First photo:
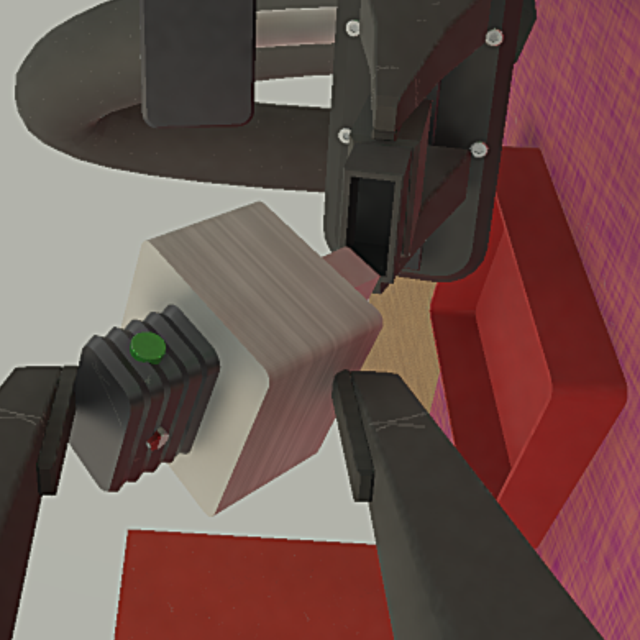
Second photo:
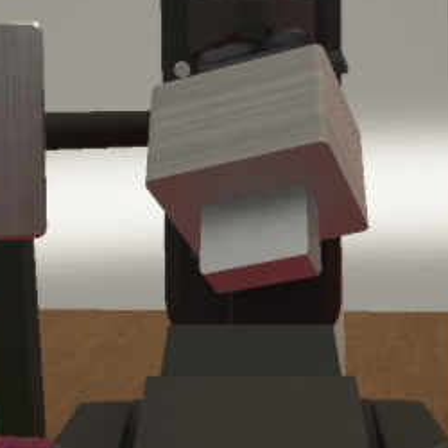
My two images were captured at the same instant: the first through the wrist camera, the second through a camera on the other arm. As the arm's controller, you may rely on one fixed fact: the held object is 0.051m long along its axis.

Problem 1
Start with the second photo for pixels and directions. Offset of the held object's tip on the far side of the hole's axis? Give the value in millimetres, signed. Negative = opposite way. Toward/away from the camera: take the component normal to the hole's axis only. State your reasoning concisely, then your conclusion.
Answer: The second photo: tip at (260, 274), hole at (250, 357)
The first photo: tip at (345, 301), hole at (368, 227)
Let g be the gap along the axis, d the offset away from the second photo's camera, and s the offset to the right in the second photo
s ≈ 1.8 mm
In the second photo it looks 14.1 mm out along the axis: 0.52 g - 0.85 d + 0.01 s = 14.1
In the first photo it looks 0.4 mm across the axis (right is positive): 0.98 d + 0.21 s = 0.4
Solving: g = 27.1 mm, d = 0.0 mm
=> 0.0

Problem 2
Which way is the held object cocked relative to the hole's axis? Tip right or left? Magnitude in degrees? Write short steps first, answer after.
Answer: Tip at (260, 274)
50 mm back along its center line: (258, 63)
If it were straight, that would be at (257, 173)
The difference has a component of 2.8 px right
At about 4.73 px/mm, that's 2.8 / 4.73 = 0.6 mm
Its tail end leans asin(0.6 / 50) = 1° that way, so its tip points left
=> Left, 1°

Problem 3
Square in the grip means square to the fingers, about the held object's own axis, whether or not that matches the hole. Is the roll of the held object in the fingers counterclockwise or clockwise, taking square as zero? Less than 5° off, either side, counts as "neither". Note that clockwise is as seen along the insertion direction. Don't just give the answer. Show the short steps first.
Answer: Across its tip, its midline runs from (210, 284) to (312, 264)
Square in the fingers, that would run from (206, 274) to (314, 274)
So it's rolled about 20° clockwise
=> Clockwise

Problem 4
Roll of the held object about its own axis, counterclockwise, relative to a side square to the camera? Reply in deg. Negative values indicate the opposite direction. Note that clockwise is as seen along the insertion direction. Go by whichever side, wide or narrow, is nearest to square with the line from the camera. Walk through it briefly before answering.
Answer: Across its tip, its midline runs from (210, 284) to (312, 264)
Square to the camera, that would run from (206, 275) to (314, 274)
So it's rolled about 20° clockwise
=> -20

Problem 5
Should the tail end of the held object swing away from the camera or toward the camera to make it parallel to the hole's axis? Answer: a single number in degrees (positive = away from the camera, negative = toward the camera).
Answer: 32

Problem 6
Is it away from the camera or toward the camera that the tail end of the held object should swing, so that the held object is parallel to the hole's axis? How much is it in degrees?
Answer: Away, 32°

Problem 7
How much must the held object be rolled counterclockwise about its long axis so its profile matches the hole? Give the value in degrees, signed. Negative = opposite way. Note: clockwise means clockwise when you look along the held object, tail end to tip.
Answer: 20
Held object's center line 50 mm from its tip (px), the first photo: (101, 417)
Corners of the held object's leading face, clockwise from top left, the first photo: (348, 248), (379, 276), (343, 351), (315, 323)
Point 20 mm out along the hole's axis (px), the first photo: (352, 272)
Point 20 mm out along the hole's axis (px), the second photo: (250, 294)
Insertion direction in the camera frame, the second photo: [-0.01, 0.37, -0.93]
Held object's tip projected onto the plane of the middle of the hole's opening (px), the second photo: (263, 358)
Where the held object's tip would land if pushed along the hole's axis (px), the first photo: (368, 235)
